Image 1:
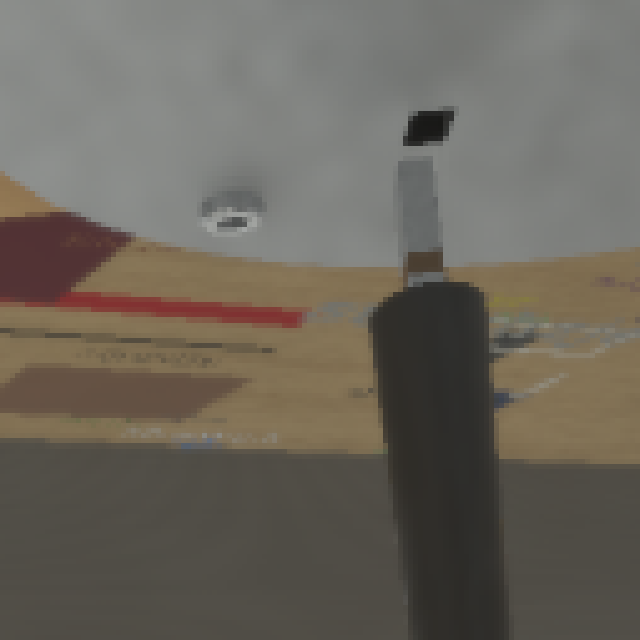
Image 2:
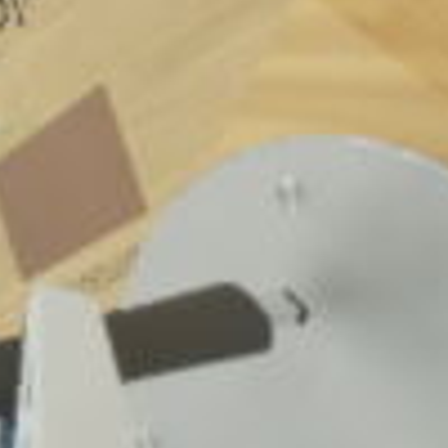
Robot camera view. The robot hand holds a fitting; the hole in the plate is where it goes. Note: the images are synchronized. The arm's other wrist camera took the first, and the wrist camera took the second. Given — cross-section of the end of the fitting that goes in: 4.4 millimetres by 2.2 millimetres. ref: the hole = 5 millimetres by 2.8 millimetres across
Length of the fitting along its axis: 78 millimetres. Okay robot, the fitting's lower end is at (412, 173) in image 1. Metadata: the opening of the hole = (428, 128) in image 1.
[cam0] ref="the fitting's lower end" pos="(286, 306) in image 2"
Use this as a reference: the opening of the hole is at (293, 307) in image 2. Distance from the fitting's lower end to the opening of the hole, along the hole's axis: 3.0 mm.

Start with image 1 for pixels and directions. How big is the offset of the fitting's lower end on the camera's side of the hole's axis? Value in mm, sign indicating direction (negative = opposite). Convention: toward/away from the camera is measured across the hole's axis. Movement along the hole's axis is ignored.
1

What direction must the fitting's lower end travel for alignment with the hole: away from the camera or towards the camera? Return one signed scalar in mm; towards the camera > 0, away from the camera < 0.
-1

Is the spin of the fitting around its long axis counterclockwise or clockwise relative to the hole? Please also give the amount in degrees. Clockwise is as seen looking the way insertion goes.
Hard to tell from this view: probably between 8 degrees clockwise and 25 degrees counterclockwise. I'd look again from closer, or from another side.

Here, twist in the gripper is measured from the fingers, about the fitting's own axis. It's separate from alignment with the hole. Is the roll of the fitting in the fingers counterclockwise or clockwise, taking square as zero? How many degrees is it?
Hard to tell from this view: probably between 6 degrees clockwise and 27 degrees counterclockwise. I'd look again from closer, or from another side.

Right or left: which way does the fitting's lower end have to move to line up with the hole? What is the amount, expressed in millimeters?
1 mm right

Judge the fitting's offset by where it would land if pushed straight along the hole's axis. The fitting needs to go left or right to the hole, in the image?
Right

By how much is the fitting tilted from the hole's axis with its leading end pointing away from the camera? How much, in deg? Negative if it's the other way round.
1
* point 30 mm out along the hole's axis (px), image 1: (485, 597)
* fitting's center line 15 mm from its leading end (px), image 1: (436, 405)
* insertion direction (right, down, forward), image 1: [-0.09, -0.99, 0.13]
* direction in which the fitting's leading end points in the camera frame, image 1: [-0.07, -0.99, 0.14]
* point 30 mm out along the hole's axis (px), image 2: (130, 347)
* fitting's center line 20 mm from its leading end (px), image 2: (182, 331)
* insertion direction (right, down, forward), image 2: [0.78, -0.06, 0.63]
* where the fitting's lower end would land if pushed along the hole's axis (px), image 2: (301, 302)
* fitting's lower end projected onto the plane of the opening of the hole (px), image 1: (406, 126)
